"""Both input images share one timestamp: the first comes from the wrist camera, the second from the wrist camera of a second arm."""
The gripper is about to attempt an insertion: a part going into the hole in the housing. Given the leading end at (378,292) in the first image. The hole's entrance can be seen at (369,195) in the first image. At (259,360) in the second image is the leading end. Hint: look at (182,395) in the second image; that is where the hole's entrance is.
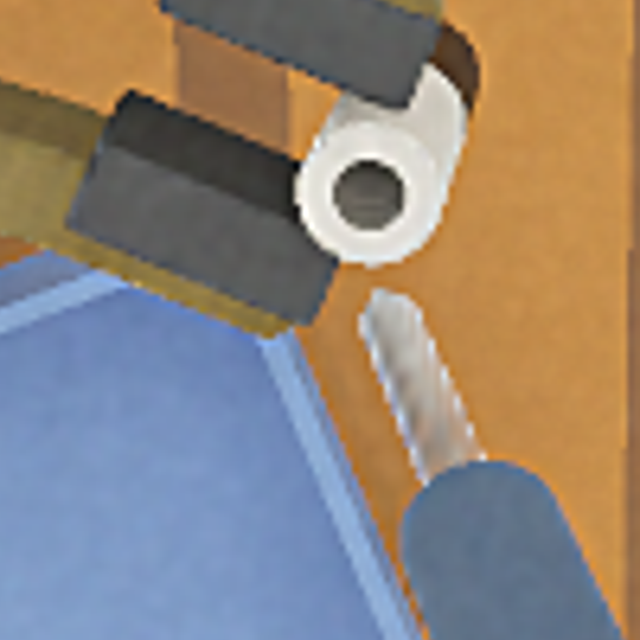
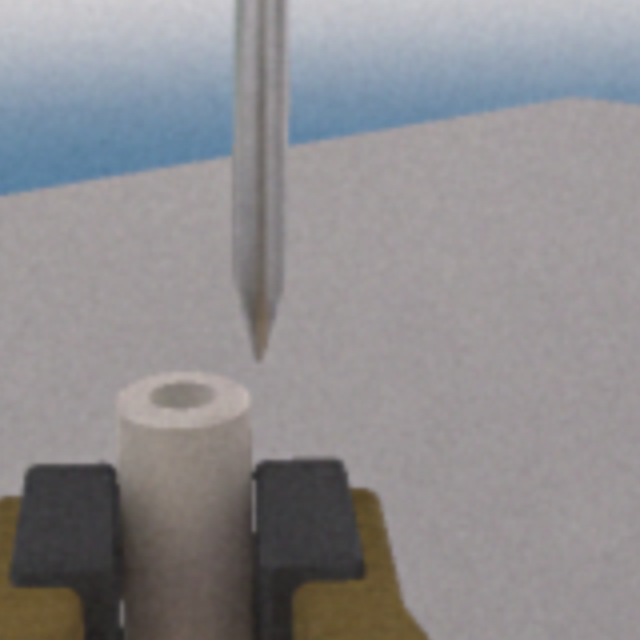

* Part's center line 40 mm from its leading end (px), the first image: (491,558)
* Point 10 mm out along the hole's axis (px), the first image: (355,228)
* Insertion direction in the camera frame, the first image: [-0.06, -0.25, 0.97]
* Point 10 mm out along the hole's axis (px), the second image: (178,247)
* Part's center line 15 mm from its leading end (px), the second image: (261,128)
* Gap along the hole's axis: 1.1 mm
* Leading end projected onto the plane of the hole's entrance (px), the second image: (259,376)
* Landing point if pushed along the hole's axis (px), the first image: (379,288)

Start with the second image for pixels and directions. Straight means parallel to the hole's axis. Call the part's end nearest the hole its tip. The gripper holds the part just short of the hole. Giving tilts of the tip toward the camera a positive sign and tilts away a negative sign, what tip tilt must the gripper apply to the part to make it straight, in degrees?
-14.3°

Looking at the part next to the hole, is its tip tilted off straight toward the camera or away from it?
Its tip is tilted off toward the camera.

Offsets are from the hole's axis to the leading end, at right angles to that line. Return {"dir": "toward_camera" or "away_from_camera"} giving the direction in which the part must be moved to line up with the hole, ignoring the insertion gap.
{"dir": "toward_camera"}

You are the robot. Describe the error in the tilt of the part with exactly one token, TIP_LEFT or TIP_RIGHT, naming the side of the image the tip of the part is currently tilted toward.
TIP_LEFT

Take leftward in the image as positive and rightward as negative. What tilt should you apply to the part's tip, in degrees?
-1.7°

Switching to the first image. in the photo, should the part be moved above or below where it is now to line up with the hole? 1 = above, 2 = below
1

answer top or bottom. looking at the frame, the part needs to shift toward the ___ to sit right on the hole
top
